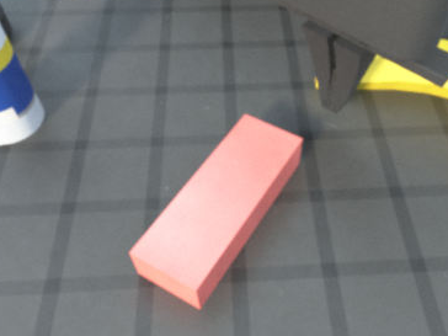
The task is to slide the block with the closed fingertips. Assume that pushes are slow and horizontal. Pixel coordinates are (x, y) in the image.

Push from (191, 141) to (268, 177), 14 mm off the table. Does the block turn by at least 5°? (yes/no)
yes
